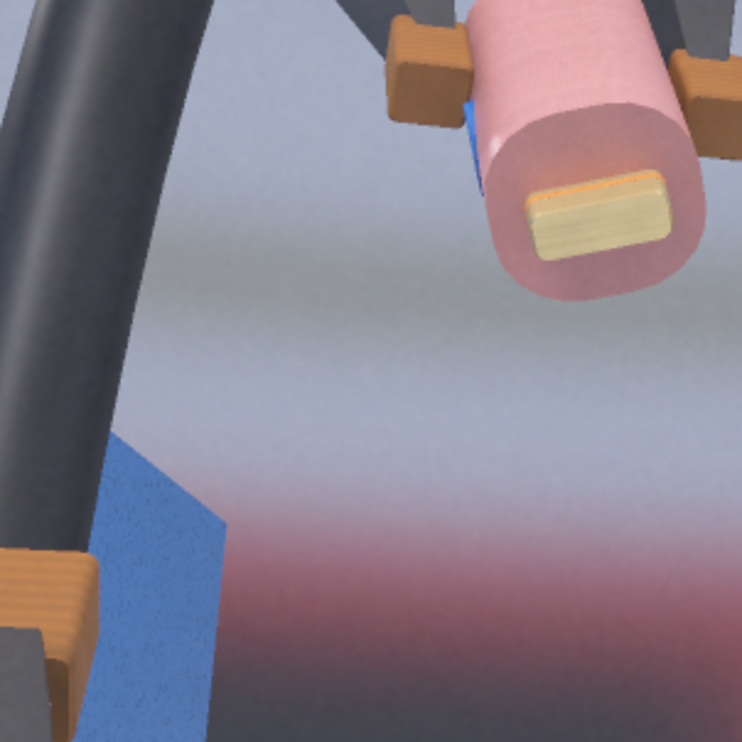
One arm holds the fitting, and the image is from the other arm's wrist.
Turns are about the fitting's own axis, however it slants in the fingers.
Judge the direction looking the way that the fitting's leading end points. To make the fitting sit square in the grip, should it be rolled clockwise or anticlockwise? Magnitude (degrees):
Anticlockwise, 20°
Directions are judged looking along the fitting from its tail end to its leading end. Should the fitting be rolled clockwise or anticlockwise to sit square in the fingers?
Anticlockwise
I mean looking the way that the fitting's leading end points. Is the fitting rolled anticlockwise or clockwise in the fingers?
Clockwise
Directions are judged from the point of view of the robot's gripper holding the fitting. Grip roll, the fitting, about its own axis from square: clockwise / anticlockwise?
Clockwise
